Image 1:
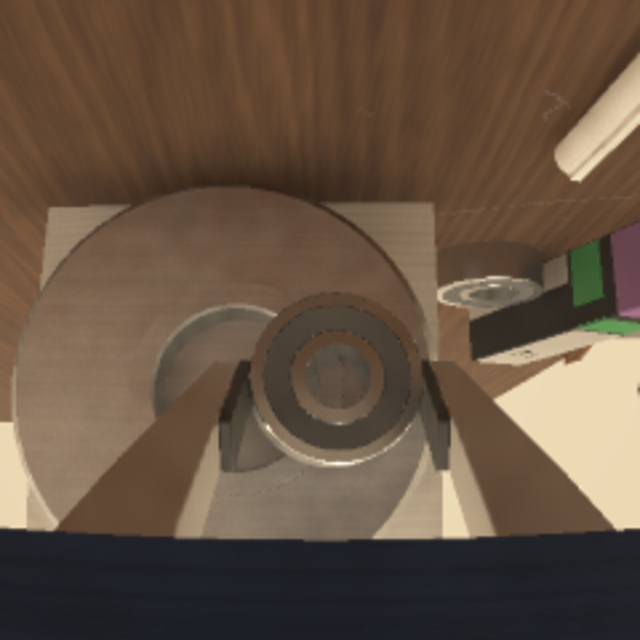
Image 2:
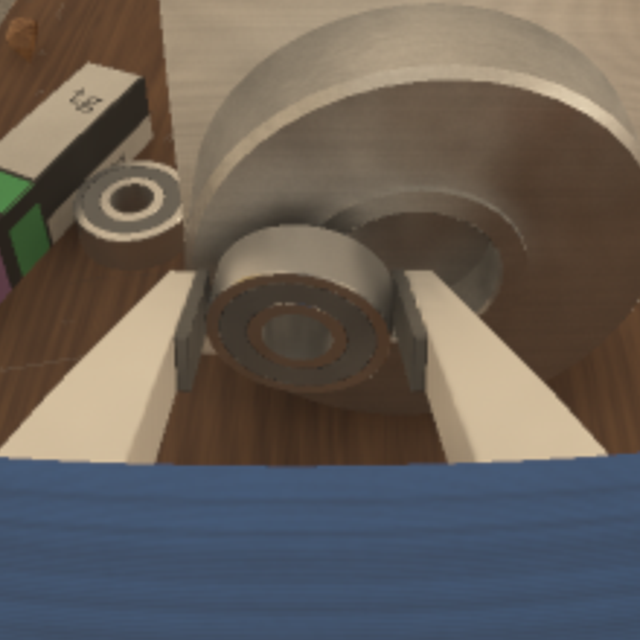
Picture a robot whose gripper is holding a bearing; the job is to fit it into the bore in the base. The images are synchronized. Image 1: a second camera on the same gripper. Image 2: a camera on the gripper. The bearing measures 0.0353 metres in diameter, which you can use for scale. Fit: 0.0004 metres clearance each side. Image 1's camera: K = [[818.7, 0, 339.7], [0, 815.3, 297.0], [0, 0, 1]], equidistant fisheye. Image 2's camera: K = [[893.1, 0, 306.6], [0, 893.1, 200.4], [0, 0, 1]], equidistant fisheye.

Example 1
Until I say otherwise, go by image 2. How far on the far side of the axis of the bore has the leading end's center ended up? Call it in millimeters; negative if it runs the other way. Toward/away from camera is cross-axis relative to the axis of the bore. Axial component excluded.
-1.9
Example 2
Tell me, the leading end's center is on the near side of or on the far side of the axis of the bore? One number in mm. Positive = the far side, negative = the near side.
-1.9
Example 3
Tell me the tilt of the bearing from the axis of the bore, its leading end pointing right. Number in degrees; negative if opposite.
6.9
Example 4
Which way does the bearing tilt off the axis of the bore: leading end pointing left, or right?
right
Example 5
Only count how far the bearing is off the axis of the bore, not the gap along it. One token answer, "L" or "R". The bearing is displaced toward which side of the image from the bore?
L
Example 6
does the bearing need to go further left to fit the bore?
no
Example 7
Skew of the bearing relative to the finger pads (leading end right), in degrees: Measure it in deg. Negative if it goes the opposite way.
6.9
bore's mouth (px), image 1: (234, 387)
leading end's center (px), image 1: (331, 386)
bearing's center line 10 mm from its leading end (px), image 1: (336, 378)
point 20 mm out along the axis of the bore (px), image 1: (222, 371)
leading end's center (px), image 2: (304, 290)
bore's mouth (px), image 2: (410, 282)
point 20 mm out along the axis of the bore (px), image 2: (419, 360)
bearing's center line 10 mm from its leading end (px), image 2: (298, 329)
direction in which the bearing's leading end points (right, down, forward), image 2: [0.11, -0.66, 0.74]
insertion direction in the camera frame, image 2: [-0.01, -0.66, 0.75]
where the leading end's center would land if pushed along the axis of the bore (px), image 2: (304, 282)
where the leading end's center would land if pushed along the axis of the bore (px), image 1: (331, 387)
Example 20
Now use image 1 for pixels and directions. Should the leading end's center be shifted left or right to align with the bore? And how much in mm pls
21.1 mm left
